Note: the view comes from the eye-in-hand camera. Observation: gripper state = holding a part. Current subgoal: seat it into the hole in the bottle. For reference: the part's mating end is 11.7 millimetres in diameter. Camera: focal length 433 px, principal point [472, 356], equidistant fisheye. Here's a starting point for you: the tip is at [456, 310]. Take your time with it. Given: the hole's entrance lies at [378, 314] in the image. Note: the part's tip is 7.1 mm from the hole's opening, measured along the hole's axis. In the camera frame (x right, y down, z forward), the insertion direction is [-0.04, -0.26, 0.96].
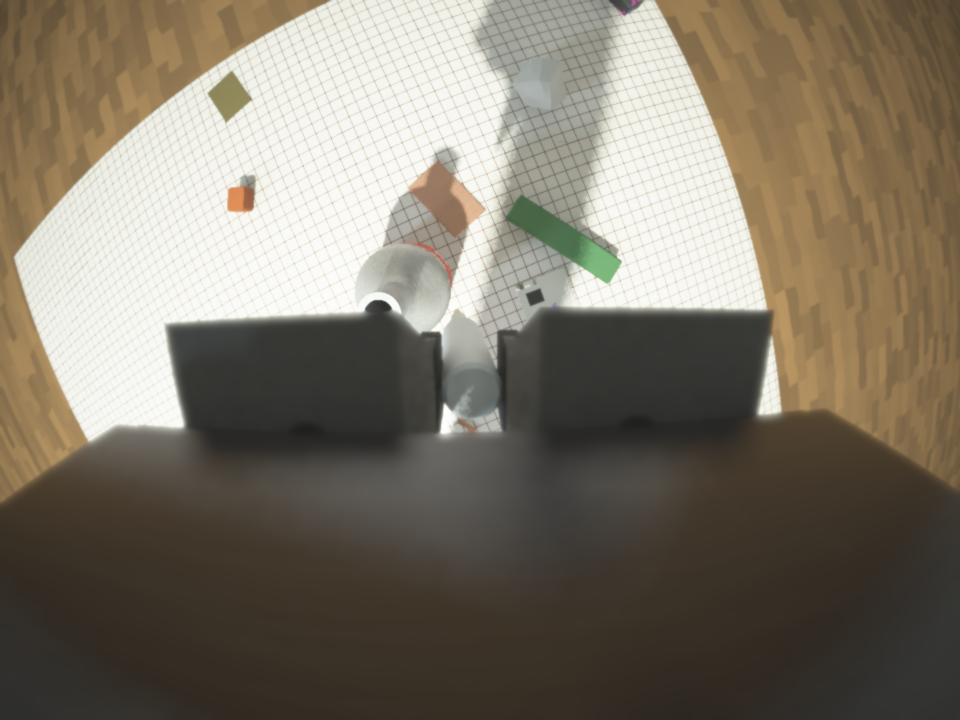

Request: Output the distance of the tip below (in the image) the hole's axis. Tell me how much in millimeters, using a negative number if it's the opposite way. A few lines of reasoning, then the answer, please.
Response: Tip at [456, 310], hole at [378, 314]
Gap along the axis ≈ 7.1 mm
Pushed straight in, it lands at [456, 308]
Its miss has a component of 5.1 px toward the top of the picture
Scale that way ≈ 2.09 px/mm
Offset = 5.1 / 2.09 = 2.4 mm
=> -2.4

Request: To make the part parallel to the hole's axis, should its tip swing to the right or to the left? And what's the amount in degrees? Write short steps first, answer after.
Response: Tip at [456, 310]
50 mm back along its center line: [461, 334]
If it were straight, that would be at [457, 334]
The difference has a component of 4.2 px to the right
At about 2.93 px/mm, that's 4.2 / 2.93 = 1.4 mm
Its tail end leans asin(1.4 / 50) = 2° that way, so its tip points to the left
=> 2° right

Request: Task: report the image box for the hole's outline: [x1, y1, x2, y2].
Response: [363, 299, 393, 329]

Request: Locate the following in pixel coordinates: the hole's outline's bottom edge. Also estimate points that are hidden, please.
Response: [379, 330]

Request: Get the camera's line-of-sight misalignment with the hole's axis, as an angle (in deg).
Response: 14

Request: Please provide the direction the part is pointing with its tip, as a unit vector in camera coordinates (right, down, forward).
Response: [-0.07, -0.26, 0.96]
